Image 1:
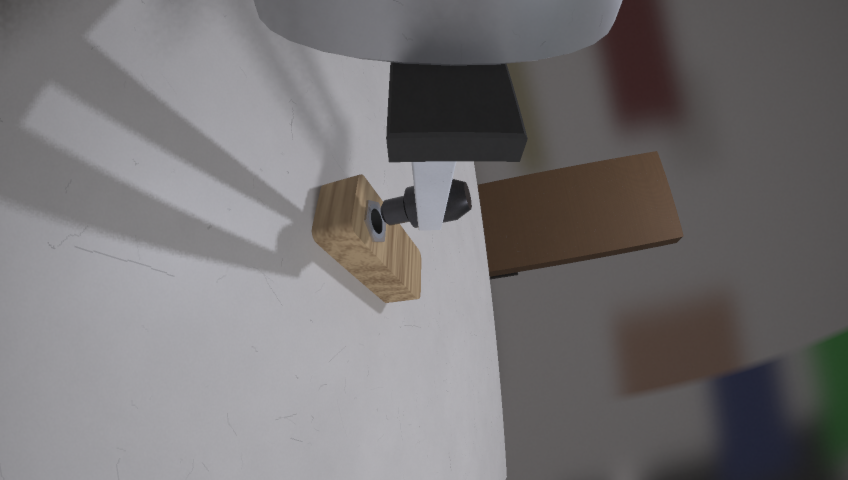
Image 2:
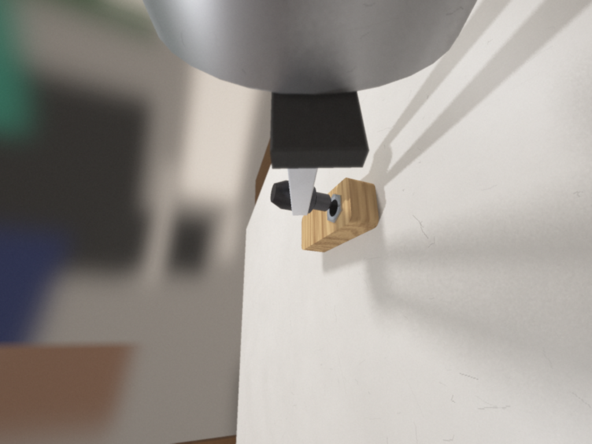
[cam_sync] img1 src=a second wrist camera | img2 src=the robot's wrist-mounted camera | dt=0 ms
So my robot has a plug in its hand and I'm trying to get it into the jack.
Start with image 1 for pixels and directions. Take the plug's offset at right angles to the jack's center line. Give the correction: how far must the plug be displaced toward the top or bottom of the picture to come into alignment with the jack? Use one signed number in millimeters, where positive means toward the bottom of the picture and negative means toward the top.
+3 mm

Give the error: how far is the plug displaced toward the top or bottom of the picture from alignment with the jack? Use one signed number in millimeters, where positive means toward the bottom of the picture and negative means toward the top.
-3 mm

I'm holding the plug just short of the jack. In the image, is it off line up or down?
up

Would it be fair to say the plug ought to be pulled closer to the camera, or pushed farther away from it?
pushed

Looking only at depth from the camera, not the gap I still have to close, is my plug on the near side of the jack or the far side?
It's on the near side.

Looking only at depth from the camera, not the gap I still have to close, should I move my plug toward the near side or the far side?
Toward the far side.
